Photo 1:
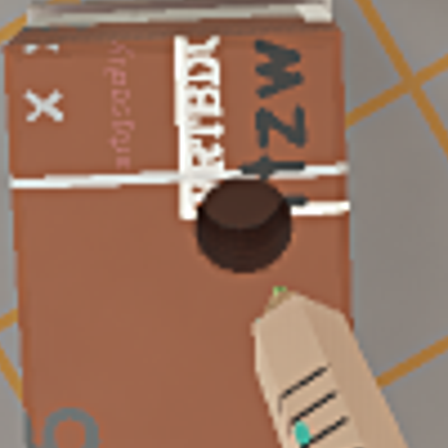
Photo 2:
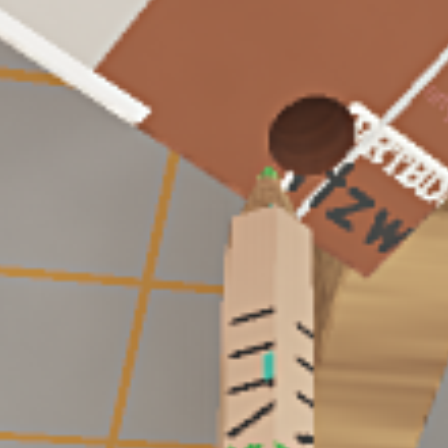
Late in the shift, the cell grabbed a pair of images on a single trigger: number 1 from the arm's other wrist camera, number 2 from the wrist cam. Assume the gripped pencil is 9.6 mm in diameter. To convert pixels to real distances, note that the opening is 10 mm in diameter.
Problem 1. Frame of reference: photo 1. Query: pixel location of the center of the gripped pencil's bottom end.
(278, 292)

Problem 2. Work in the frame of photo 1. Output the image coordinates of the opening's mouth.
(243, 225)

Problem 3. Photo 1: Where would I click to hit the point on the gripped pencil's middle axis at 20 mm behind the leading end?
(311, 370)

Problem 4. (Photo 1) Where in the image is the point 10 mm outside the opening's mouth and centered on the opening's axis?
(245, 244)

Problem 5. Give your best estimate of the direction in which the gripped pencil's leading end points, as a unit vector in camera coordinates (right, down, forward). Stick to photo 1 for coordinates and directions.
[-0.14, -0.25, 0.96]

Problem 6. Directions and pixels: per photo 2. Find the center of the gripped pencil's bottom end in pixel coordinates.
(268, 170)

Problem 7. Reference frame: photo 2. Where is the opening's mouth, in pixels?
(312, 138)

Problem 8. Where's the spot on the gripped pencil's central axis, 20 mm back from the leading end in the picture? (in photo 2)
(267, 283)

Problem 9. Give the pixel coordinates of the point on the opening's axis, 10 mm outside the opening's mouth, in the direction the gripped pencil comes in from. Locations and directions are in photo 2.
(330, 191)

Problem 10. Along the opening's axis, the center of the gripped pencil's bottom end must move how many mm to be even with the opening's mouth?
6.9 mm

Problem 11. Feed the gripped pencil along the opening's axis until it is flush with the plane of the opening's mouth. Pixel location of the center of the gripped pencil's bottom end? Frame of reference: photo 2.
(257, 133)

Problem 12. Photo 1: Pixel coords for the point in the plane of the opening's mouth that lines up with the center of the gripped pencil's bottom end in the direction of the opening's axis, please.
(276, 277)

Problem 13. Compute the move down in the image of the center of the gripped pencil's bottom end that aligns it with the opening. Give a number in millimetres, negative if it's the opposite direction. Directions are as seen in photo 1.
-5.4

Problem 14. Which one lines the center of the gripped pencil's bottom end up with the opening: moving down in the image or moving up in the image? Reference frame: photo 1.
Up

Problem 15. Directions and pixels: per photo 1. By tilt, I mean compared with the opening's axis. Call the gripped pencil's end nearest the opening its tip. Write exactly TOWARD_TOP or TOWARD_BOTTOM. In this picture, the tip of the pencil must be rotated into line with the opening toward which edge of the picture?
TOWARD_BOTTOM

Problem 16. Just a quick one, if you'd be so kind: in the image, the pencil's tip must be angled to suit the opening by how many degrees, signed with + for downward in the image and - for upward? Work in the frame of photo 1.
+8°

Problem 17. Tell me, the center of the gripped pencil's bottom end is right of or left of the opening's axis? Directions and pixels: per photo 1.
Right

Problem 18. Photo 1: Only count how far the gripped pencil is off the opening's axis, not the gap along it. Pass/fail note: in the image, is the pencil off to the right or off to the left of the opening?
Off to the right

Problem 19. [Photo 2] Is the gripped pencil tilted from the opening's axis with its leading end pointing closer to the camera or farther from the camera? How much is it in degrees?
4° farther

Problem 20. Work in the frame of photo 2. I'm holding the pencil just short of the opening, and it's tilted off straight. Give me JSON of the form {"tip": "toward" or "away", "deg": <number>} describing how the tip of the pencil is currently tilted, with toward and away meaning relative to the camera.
{"tip": "away", "deg": 4}
